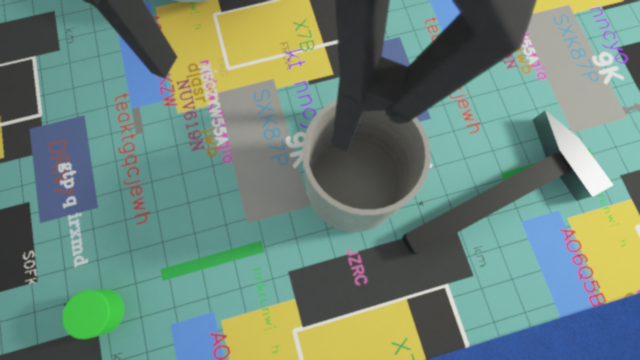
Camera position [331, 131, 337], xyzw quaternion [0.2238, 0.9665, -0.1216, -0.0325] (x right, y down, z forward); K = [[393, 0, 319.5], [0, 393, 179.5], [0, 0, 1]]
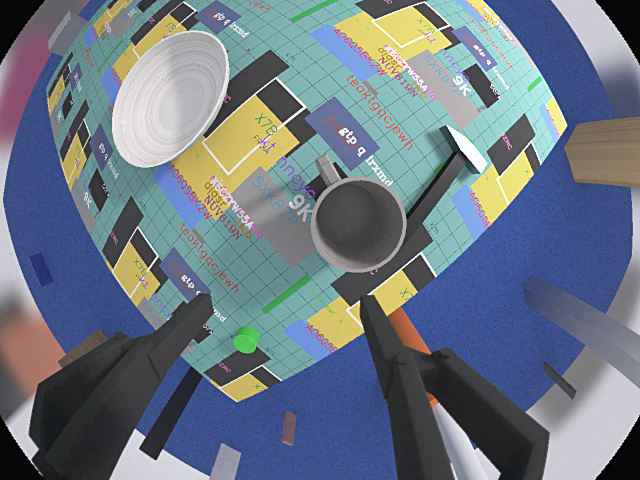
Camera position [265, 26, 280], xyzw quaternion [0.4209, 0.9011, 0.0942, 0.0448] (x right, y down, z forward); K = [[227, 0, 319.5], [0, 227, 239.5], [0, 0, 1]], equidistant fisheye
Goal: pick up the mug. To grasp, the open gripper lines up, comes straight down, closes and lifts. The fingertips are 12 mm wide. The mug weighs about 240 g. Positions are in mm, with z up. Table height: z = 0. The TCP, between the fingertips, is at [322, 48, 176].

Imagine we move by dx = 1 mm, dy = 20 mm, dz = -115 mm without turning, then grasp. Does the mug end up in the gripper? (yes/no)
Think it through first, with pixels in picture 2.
Open fingertips: [275, 265] and [354, 263]
Their height above the table: 62 mm
Way in: a finger hits the mug at [365, 268].
Answer: no
